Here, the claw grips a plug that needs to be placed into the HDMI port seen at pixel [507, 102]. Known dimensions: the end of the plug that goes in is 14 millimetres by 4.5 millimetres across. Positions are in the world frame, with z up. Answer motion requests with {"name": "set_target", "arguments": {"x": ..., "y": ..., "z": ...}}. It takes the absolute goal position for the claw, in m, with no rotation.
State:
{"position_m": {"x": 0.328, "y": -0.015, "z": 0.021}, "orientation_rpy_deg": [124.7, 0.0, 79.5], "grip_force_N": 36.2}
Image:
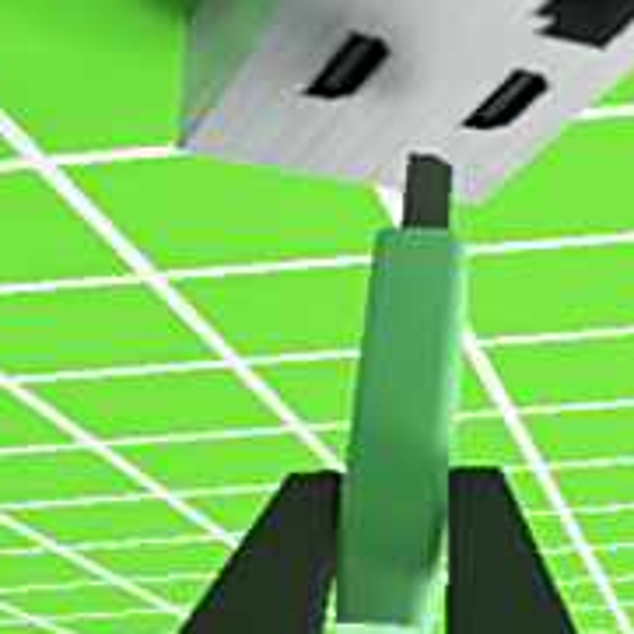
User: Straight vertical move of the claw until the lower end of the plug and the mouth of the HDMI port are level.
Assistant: {"name": "set_target", "arguments": {"x": 0.328, "y": -0.015, "z": 0.010}}

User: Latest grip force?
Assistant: 36.2 N
